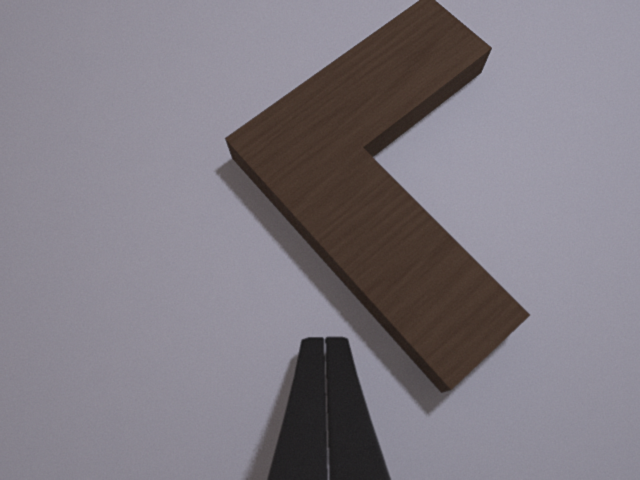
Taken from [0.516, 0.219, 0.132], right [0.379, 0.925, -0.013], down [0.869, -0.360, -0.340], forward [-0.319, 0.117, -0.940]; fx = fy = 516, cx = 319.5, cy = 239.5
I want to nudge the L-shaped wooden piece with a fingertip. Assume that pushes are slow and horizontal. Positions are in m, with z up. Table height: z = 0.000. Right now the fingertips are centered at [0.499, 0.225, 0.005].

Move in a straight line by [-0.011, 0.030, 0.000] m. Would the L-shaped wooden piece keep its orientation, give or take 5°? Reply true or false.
false

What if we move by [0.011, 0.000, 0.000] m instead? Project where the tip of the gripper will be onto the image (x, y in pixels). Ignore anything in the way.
[342, 387]

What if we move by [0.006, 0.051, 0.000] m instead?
[523, 289]

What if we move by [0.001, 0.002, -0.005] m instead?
[335, 346]
